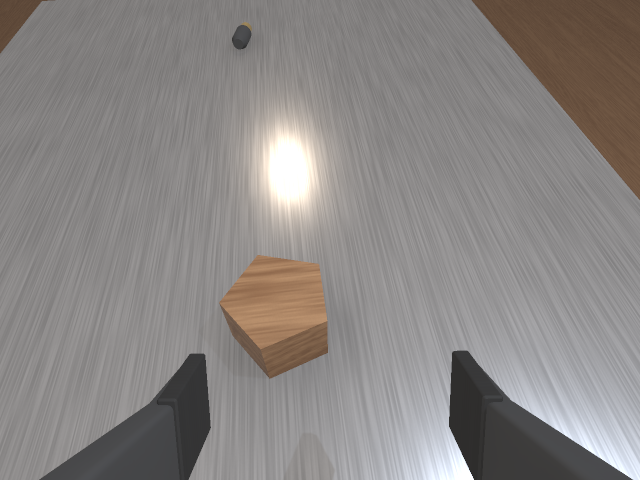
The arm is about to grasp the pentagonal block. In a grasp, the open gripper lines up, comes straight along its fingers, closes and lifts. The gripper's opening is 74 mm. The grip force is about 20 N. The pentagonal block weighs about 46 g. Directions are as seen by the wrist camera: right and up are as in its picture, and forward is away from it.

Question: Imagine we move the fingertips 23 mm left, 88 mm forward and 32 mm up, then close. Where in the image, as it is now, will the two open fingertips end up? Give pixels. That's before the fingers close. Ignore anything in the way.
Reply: (210, 267) and (352, 265)

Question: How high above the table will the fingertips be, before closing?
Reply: 44 mm

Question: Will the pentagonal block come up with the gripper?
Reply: No

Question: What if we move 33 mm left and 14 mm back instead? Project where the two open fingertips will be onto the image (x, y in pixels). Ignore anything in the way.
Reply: (73, 410) and (344, 408)

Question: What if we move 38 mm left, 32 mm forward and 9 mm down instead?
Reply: (131, 383) and (323, 381)

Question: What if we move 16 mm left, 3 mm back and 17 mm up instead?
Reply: (154, 339) and (400, 336)

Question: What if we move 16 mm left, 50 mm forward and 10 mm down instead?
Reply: (203, 371) and (375, 370)

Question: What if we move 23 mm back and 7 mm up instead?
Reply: (183, 397) and (479, 395)

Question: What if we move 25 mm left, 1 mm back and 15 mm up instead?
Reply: (126, 344) and (369, 341)

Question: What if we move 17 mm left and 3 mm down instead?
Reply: (152, 402) and (393, 400)

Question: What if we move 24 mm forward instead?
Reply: (226, 366) and (428, 364)
